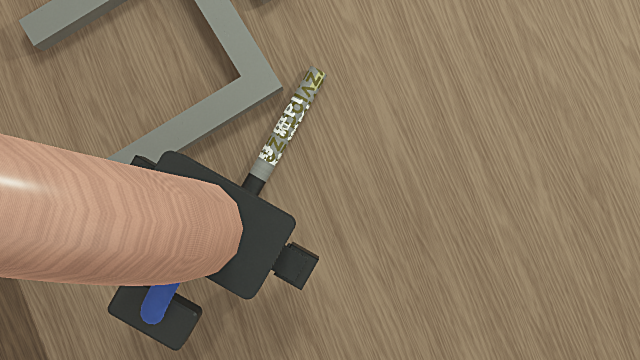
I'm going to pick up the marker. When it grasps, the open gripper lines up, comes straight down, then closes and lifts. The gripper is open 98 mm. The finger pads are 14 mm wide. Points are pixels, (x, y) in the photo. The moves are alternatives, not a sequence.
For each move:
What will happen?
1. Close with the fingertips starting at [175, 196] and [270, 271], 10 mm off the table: The fingers miss it, and close on air.
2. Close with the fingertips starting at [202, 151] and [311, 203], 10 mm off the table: A finger hits the U-shaped plastic piece on the way in.
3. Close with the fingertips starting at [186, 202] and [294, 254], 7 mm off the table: It's held firmly, and lifts cleanly.
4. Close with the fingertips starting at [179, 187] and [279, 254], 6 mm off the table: It's held firmly, and lifts cleanly.
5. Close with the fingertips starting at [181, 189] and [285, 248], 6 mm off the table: It's held firmly, and lifts cleanly.
